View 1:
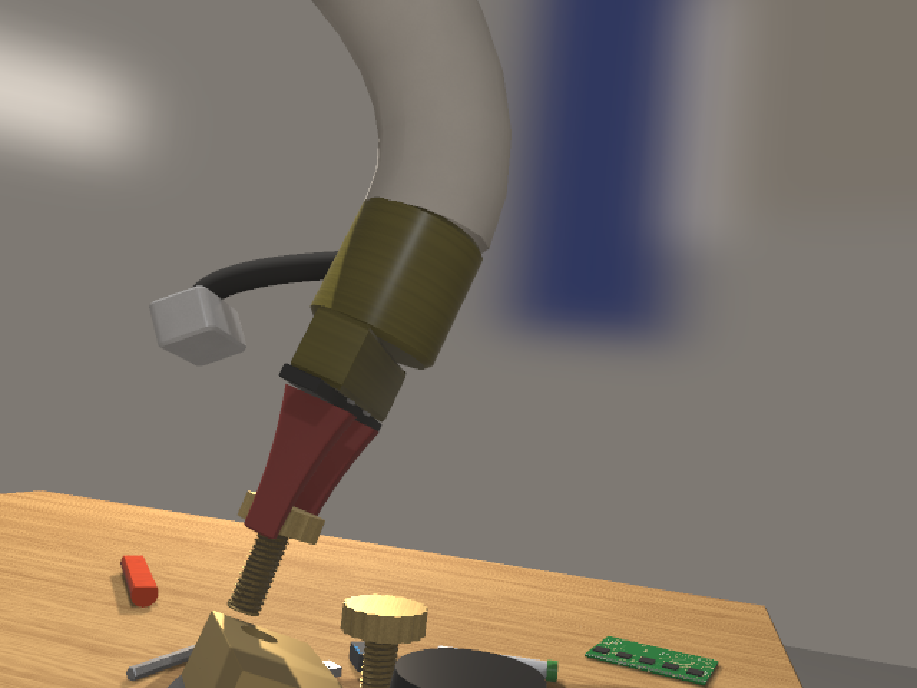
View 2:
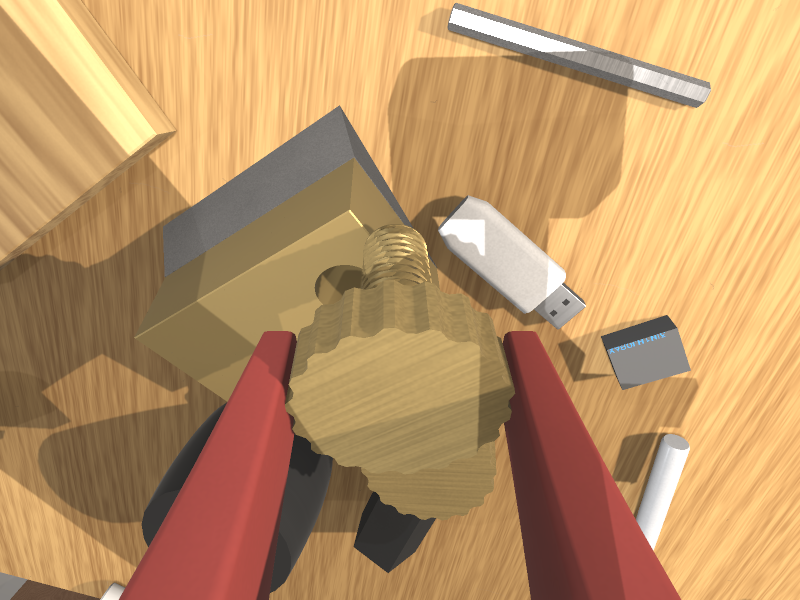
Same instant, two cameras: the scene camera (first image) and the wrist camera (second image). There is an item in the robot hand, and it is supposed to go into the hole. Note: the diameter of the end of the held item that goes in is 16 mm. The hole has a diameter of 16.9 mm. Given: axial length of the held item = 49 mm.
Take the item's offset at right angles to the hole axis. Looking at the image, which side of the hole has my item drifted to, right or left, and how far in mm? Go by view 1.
Left, 11 mm
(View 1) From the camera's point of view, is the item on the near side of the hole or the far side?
The far side.
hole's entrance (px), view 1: (259, 634)
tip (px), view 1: (242, 610)
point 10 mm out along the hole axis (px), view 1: (269, 611)
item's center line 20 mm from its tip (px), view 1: (261, 566)
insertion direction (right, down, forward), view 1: [-0.39, 0.89, -0.22]
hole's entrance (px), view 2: (346, 289)
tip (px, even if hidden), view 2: (395, 250)
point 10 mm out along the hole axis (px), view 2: (344, 315)
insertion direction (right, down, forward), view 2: [-0.03, -0.66, 0.75]
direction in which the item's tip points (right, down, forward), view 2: [-0.03, -0.63, 0.77]
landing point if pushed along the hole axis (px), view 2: (395, 242)
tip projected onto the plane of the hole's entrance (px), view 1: (239, 617)
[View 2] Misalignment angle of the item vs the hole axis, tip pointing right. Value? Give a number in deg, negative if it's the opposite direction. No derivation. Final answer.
1
